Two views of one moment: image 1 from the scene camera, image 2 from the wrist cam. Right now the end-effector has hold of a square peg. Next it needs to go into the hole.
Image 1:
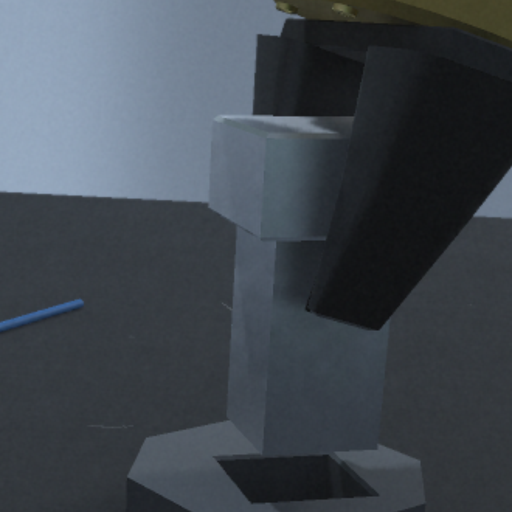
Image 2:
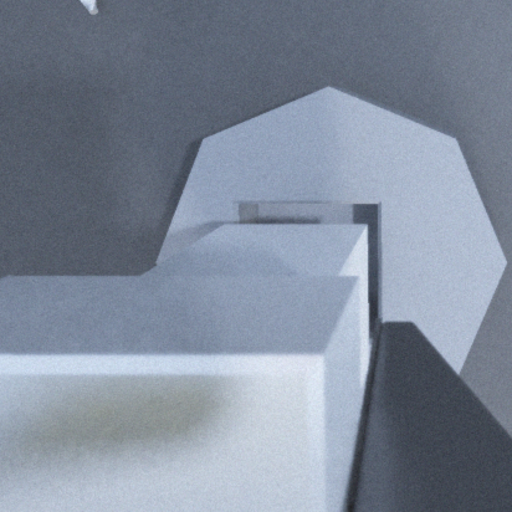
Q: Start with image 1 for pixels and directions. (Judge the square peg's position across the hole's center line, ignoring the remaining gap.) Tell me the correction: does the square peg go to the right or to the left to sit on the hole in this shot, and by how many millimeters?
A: To the left, 0.7 millimeters
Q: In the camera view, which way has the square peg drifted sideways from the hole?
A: To the right
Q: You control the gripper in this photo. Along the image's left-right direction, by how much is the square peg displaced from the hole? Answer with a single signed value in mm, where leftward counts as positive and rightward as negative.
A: -0.7 mm
